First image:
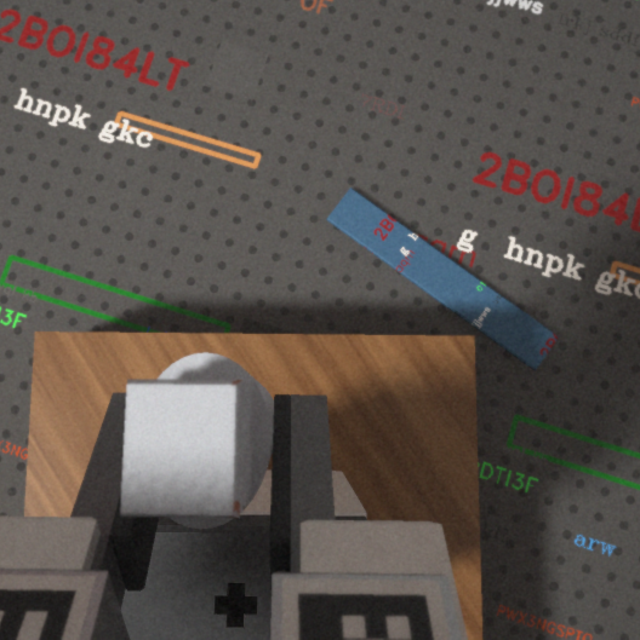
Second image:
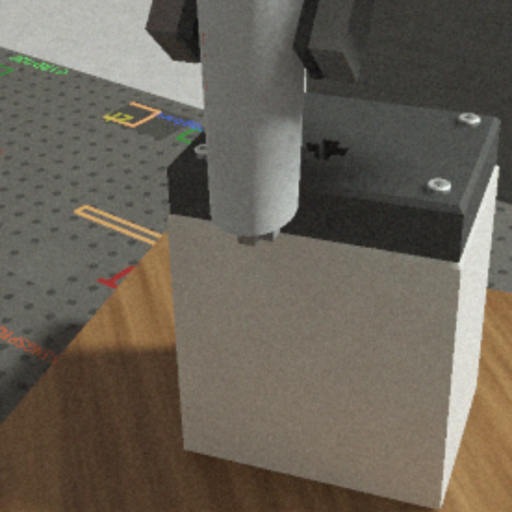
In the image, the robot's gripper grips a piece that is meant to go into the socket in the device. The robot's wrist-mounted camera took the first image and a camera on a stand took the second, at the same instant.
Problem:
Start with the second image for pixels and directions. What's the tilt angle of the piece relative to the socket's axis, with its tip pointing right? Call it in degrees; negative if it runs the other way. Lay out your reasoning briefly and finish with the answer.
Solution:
Tip at (254, 233)
30 mm back along its center line: (253, 63)
If it were straight, that would be at (250, 59)
The difference has a component of 4.2 px right
At about 6.81 px/mm, that's 4.2 / 6.81 = 0.6 mm
Its tail end leans asin(0.6 / 30) = 1° that way, so its tip points left
Final answer: -1
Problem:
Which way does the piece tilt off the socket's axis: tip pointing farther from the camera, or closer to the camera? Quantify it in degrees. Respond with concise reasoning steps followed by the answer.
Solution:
Tip at (254, 233)
30 mm back along its center line: (253, 63)
If it were straight, that would be at (250, 59)
The difference has a component of 3.2 px closer to the camera
At about 2.58 px/mm, that's 3.2 / 2.58 = 1.2 mm
Its tail end leans asin(1.2 / 30) = 2° that way, so its tip points farther from the camera
Final answer: Farther, 2°
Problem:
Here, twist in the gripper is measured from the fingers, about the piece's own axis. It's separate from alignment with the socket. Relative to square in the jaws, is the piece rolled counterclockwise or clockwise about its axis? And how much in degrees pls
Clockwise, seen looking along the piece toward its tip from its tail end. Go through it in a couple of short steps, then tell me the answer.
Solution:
Across its tip, its midline runs from (232, 228) to (277, 237)
Square in the fingers, that would run from (232, 228) to (277, 237)
So it's rolled about 0°
Final answer: 0°
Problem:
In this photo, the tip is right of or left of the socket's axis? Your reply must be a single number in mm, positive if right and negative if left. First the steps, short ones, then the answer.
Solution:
Tip at (254, 233), socket at (325, 149)
Gap along the axis ≈ 1.2 mm
Pushed straight in, it lands at (254, 239)
Its miss has a component of 70.8 px left
Scale that way ≈ 5.71 px/mm
Offset = 70.8 / 5.71 = 12.4 mm
Final answer: -12.4
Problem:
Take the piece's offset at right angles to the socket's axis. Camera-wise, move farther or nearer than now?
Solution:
Farther
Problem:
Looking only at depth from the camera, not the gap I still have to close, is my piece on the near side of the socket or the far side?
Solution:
It's on the near side.
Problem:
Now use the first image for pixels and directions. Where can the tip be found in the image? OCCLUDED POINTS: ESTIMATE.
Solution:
(245, 422)
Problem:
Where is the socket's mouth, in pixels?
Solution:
(236, 605)
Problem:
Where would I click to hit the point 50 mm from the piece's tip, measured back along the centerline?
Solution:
(200, 440)
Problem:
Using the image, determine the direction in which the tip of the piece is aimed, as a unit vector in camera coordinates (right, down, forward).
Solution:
[0.04, 0.15, 0.99]
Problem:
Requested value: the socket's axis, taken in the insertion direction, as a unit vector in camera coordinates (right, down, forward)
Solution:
[0.01, 0.11, 0.99]
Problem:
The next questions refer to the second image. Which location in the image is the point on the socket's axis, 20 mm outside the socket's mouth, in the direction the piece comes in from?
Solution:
(326, 49)
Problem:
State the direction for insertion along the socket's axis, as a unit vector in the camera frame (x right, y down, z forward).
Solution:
[0.01, 0.87, 0.50]
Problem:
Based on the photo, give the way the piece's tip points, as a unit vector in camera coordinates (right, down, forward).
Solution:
[-0.01, 0.85, 0.53]
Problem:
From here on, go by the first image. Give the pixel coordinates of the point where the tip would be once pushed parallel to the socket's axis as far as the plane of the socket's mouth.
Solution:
(246, 422)
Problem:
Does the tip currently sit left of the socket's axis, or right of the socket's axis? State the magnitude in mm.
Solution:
Right, 1.7 mm
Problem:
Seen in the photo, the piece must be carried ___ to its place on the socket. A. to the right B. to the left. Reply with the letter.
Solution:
B
